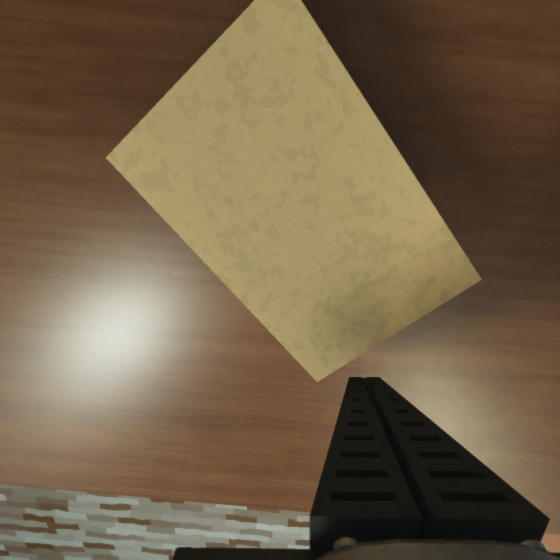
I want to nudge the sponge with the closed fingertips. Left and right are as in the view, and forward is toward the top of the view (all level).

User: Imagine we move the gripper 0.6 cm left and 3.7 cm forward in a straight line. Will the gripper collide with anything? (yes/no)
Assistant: yes
